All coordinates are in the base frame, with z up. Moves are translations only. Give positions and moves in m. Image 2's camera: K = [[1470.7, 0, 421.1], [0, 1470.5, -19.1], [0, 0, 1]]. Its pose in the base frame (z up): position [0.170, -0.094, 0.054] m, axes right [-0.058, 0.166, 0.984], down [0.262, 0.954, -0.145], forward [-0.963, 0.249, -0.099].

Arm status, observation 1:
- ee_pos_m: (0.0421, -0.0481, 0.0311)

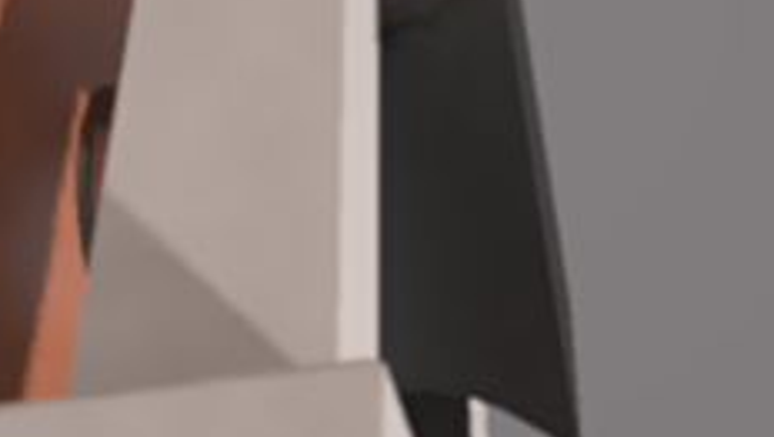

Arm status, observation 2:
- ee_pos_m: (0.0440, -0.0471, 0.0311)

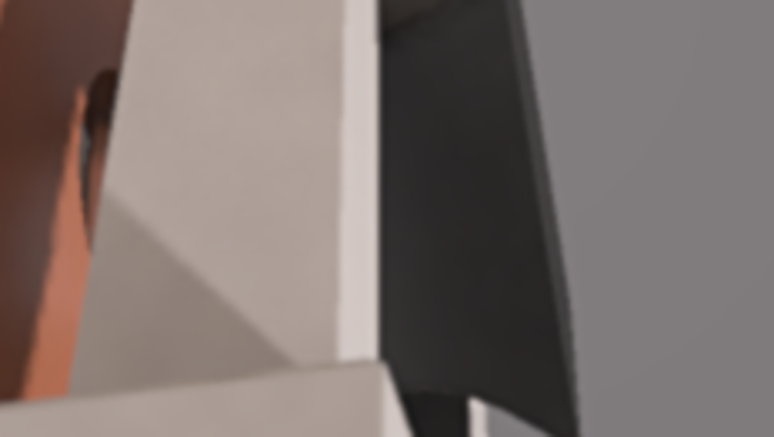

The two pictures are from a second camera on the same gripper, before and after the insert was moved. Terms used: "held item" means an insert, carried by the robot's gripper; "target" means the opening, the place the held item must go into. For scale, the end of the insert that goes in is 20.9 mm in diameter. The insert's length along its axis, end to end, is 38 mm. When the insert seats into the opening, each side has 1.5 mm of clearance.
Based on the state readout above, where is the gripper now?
(0.0440, -0.0471, 0.0311)
